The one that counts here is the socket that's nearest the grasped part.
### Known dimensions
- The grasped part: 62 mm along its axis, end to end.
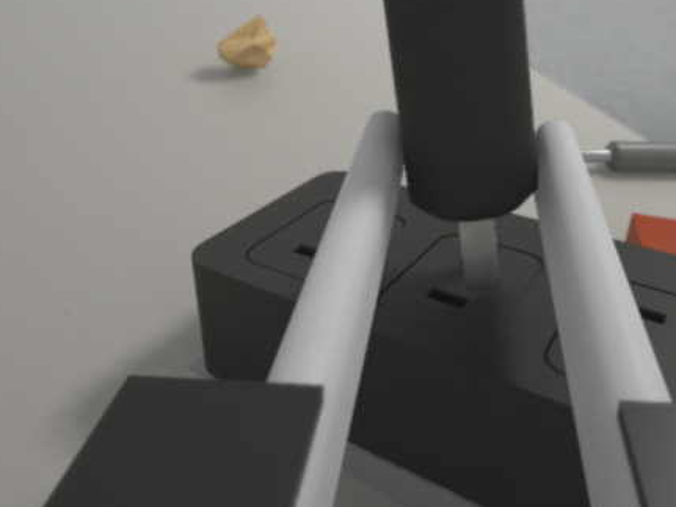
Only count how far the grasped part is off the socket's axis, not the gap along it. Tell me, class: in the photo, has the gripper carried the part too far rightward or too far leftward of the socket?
It has carried it too far rightward.
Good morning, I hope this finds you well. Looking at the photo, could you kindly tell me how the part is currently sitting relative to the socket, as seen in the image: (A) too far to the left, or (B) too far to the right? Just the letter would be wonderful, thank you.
B
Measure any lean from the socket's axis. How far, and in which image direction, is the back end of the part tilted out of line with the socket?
5.8° to the left
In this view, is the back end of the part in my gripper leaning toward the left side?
Yes
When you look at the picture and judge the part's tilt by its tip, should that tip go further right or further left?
The tip should go further left.
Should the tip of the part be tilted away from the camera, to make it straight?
Yes
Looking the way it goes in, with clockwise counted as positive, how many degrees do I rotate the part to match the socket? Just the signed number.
+27.8
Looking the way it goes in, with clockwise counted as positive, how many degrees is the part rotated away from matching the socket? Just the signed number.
-27.8
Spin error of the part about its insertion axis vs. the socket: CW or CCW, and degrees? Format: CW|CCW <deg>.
CCW 27.8
